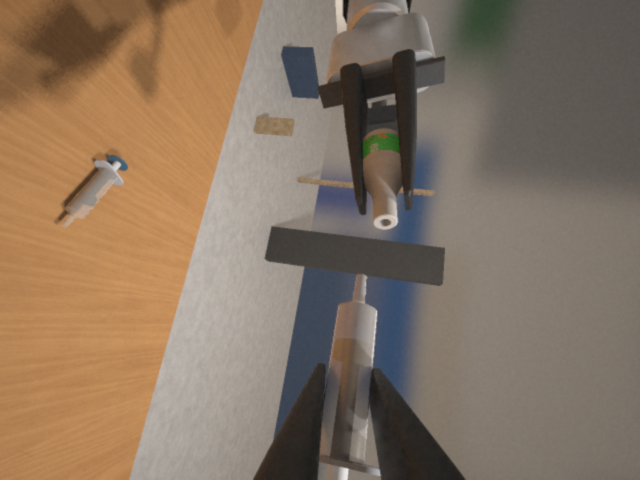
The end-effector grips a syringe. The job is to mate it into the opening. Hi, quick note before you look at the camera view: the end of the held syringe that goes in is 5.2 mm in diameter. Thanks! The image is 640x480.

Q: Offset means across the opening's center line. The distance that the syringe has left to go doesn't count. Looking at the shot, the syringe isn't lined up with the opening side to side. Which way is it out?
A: Left
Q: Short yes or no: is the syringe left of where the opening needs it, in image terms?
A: Yes
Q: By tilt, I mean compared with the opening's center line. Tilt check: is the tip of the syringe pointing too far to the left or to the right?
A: right
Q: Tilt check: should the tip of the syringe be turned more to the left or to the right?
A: left
